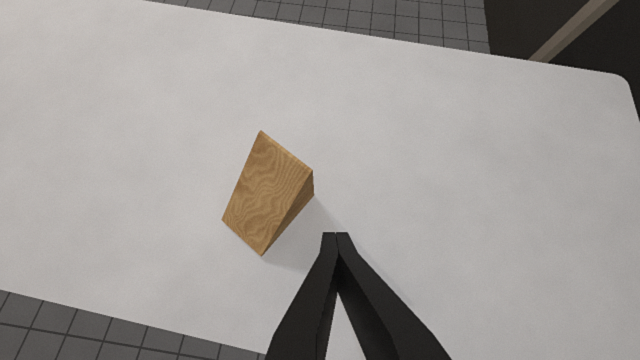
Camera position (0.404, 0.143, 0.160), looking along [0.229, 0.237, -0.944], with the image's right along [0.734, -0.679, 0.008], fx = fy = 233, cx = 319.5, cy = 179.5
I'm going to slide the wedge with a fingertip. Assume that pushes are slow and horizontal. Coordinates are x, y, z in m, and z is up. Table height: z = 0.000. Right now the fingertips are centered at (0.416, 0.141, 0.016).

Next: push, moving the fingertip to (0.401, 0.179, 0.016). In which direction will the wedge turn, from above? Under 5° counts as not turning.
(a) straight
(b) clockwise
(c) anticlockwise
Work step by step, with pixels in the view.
The push goes from (335, 250) to (275, 218).
In the view, it goes mostly left.
The center of mass is at (272, 192).
The push's line passes below the center of mass.
Pushing left, below the center of mass, turns it clockwise.
Answer: b
